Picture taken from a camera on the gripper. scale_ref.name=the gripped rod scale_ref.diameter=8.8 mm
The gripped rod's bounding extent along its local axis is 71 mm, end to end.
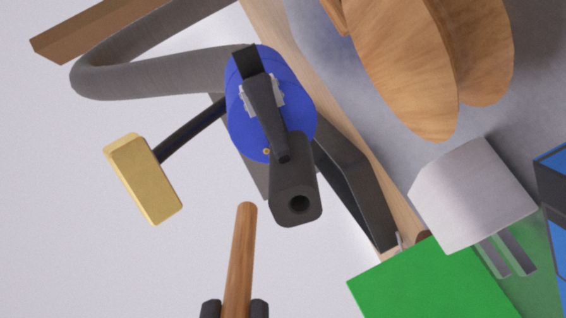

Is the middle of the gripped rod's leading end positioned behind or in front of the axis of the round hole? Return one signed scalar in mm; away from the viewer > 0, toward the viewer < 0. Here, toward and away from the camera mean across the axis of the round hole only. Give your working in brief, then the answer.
Tip at [247, 208], round hole at [300, 204]
Gap along the axis ≈ 9.3 mm
Pushed straight in, it lands at [248, 195]
Its miss has a component of 8.8 px toward the viewer
Scale that way ≈ 1.88 px/mm
Offset = 8.8 / 1.88 = 4.7 mm
Answer: -4.7
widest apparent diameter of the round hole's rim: 20 px
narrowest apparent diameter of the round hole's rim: 17 px
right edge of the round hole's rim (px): [310, 204]
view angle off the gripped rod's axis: 37°
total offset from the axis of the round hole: 23.2 mm
